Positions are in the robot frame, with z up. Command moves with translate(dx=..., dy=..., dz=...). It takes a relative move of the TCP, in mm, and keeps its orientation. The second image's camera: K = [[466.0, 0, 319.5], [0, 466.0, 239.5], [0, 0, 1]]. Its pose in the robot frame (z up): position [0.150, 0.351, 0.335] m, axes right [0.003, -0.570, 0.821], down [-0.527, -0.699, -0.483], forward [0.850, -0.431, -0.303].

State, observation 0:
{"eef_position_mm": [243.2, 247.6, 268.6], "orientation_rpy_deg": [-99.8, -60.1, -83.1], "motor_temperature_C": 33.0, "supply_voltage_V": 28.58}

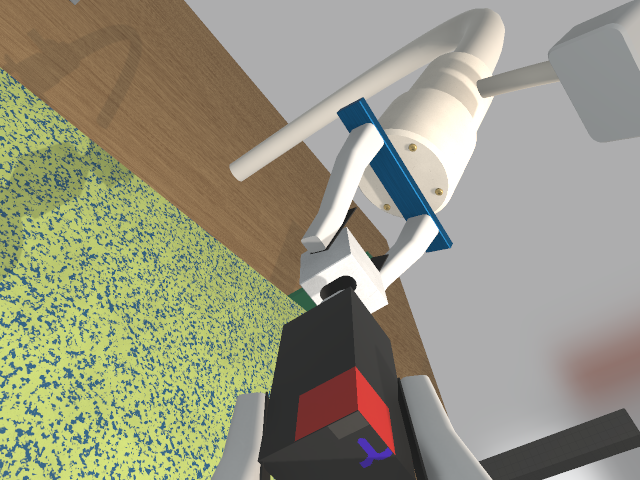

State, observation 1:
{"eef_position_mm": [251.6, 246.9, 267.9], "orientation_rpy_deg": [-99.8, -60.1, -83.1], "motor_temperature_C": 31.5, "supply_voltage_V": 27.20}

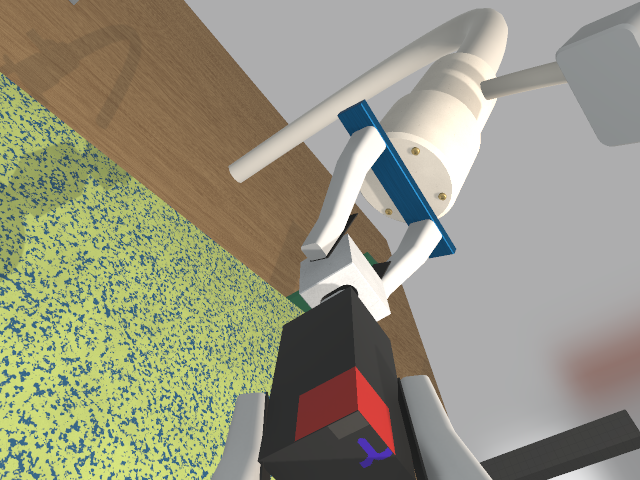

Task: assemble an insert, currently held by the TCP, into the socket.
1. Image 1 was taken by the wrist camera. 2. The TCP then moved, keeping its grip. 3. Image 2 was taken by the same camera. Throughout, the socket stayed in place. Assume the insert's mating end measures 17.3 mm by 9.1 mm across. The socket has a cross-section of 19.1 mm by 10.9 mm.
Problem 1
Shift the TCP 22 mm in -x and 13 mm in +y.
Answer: translate(dx=-22.0, dy=13.0, dz=0.0)
